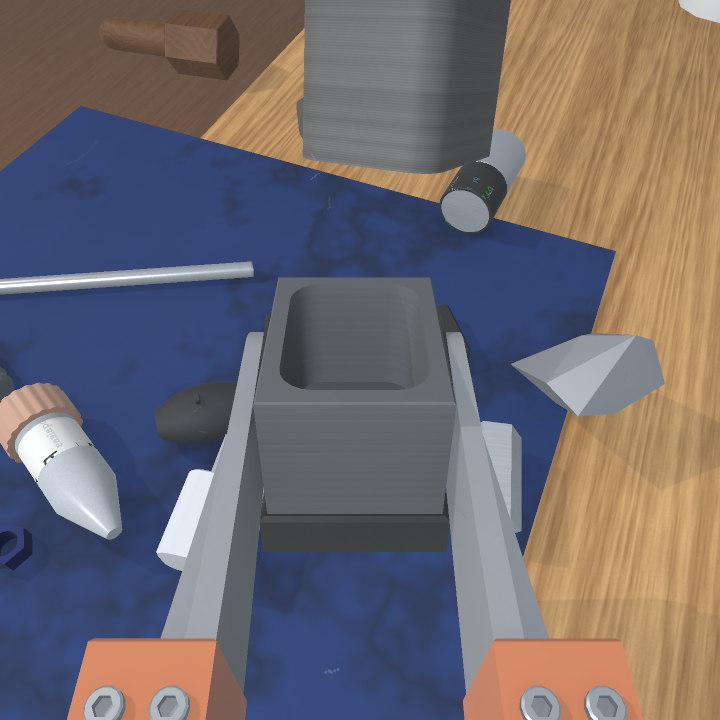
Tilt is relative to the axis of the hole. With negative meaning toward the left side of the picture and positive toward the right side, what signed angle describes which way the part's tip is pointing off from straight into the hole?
-3°
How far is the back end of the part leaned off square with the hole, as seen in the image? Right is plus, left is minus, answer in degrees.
3°
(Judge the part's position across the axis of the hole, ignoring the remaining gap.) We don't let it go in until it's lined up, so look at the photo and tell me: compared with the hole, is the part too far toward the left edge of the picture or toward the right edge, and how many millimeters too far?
Toward the right edge, 8.2 mm
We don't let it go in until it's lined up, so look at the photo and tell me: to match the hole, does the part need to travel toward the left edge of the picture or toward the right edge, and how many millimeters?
Toward the left edge, 8.2 mm
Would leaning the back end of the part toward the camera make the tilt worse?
No
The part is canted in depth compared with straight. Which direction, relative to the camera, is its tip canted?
Toward the camera
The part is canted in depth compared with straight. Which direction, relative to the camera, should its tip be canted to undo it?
Away from the camera
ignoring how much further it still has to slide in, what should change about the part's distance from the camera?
make it closer
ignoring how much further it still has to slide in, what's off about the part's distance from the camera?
it's too far
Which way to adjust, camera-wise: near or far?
Near.
